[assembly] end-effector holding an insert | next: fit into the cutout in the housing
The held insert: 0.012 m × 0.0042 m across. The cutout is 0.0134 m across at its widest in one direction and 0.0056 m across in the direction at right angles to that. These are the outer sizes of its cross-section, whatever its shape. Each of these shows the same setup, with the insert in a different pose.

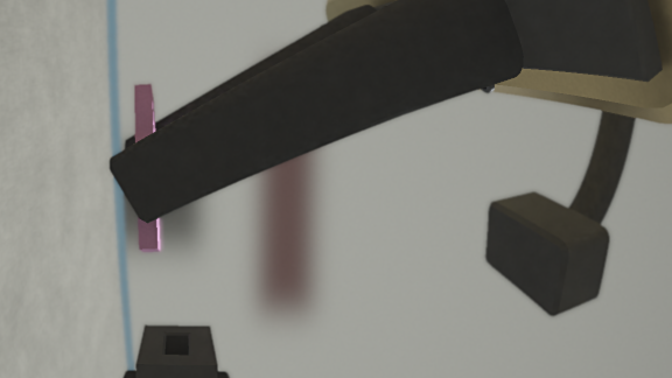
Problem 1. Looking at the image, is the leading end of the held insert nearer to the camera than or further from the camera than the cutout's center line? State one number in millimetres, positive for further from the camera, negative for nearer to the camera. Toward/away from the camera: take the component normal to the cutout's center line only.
-1.8
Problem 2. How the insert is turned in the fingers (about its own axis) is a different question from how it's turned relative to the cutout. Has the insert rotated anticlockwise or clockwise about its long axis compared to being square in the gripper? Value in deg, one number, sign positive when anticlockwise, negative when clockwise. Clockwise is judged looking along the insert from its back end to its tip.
2
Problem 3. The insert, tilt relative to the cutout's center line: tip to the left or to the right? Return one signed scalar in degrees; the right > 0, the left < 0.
3
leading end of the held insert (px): [150, 250]

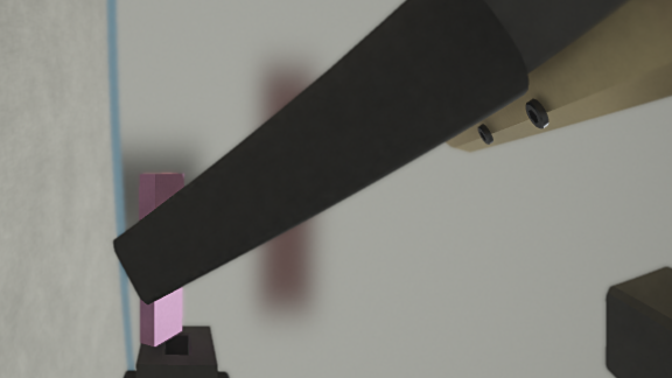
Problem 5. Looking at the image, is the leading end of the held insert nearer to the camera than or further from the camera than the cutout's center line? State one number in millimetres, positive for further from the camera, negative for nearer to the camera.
-2.2
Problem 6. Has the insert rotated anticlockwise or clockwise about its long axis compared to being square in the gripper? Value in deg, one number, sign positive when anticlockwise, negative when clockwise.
-8
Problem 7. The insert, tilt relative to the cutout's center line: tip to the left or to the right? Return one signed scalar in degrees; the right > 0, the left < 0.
0
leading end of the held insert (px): [161, 336]

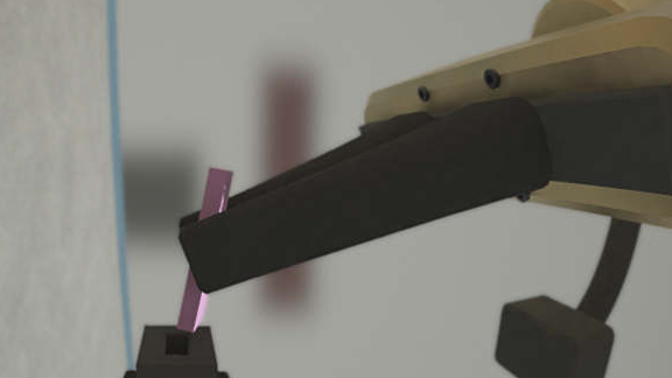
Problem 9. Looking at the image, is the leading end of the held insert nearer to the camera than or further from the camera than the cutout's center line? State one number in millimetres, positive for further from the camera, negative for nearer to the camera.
3.3
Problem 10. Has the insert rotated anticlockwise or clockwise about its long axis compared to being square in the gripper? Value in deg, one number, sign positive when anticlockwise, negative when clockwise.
-14
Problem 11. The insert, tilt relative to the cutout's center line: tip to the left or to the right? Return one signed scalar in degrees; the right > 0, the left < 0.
-10
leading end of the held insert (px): [190, 322]

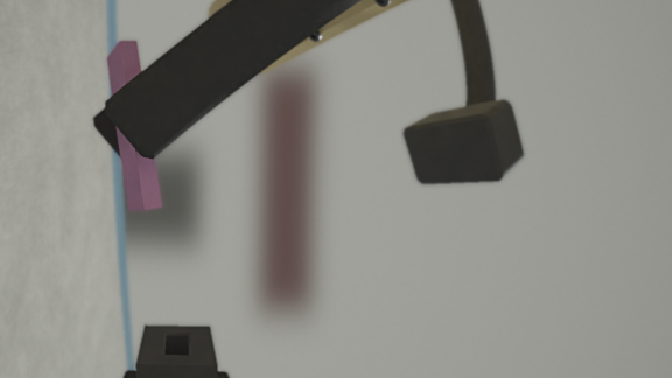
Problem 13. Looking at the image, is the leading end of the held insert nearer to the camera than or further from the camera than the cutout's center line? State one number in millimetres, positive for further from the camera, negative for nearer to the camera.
0.0
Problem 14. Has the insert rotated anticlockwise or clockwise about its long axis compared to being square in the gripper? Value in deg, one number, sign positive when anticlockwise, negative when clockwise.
3
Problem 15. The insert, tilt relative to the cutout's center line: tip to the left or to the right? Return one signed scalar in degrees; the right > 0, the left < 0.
9
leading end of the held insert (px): [144, 209]

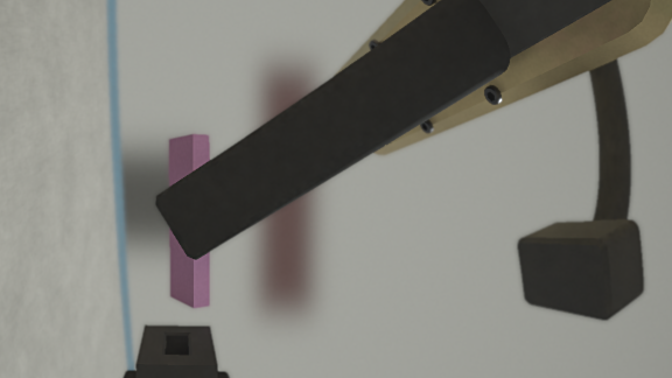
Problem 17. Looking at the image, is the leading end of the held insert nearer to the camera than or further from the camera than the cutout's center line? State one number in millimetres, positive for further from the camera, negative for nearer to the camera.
-0.9
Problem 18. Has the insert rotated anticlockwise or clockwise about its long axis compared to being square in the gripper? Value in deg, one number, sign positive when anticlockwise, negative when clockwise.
27
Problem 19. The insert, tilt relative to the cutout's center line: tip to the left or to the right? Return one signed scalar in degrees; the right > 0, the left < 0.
1
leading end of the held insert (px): [189, 301]

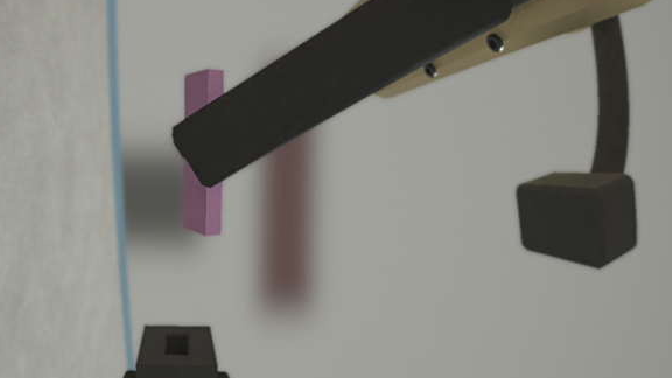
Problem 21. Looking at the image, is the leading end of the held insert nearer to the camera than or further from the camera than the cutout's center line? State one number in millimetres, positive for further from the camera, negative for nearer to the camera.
6.2
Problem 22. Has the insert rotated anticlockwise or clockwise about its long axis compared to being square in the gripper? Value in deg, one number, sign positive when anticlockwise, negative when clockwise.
26
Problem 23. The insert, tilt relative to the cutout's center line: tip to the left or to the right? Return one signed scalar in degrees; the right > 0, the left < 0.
0
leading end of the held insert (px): [201, 230]

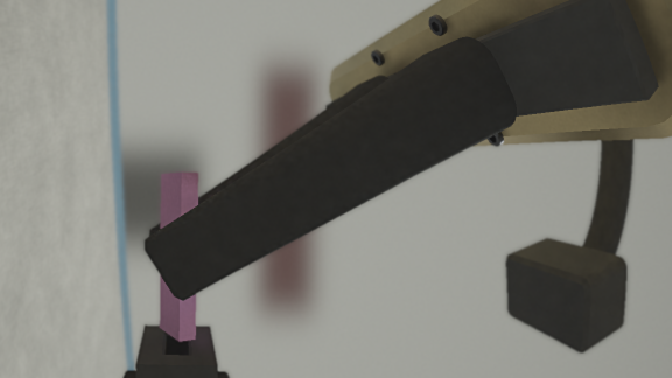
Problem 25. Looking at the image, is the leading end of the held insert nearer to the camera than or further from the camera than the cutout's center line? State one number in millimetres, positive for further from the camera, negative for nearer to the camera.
-0.1
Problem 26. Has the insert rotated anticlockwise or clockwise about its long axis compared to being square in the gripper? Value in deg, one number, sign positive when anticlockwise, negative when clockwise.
25
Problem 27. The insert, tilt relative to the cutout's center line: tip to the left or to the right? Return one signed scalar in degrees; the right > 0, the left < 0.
0
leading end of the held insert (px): [176, 333]

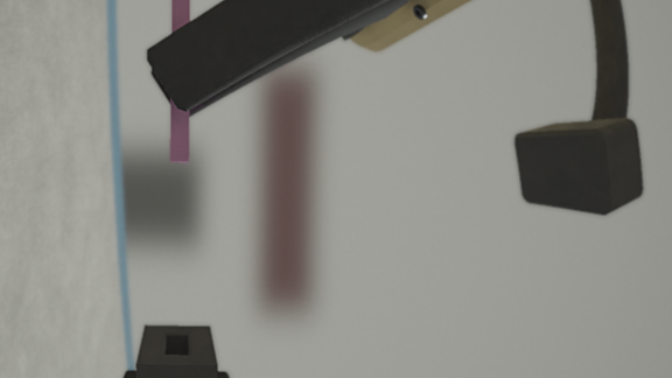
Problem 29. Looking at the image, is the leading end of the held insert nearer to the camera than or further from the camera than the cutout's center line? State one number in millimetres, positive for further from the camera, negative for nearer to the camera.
0.0
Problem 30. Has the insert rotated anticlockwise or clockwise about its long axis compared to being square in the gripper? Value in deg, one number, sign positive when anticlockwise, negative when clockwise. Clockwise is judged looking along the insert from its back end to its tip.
0
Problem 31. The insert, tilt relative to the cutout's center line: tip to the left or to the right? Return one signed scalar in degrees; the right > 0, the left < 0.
0
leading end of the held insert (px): [179, 162]
